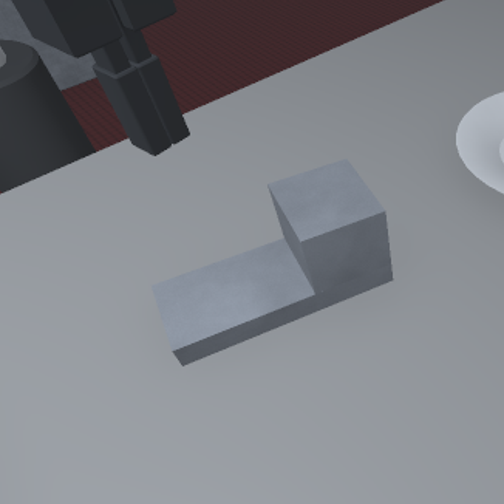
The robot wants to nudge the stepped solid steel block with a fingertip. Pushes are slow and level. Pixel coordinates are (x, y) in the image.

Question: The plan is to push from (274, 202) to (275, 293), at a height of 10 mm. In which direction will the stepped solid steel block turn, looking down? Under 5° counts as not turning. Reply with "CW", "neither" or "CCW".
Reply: CCW

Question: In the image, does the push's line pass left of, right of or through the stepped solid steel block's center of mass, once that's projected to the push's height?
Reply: Left of it

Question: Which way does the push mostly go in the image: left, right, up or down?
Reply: down
